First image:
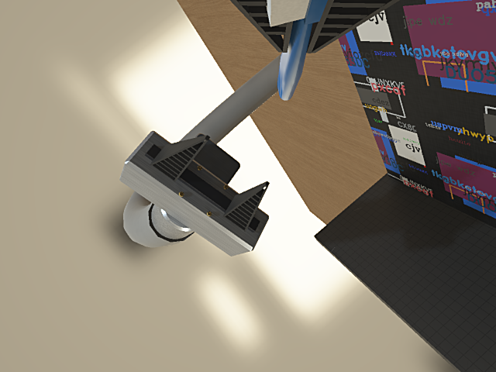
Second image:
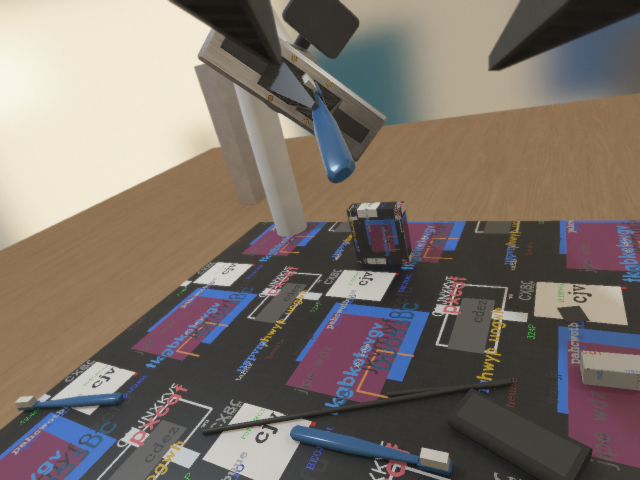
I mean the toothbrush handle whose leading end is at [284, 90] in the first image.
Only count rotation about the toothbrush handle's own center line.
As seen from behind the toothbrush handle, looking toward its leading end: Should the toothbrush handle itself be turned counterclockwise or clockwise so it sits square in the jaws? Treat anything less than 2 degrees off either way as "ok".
clockwise

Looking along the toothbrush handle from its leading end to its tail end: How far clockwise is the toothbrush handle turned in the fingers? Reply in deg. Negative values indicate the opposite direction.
15

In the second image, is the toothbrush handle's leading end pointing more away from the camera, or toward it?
toward

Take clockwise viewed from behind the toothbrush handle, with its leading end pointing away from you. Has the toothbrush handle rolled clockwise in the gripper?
no

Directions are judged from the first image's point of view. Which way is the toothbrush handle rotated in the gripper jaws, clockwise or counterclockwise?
counterclockwise
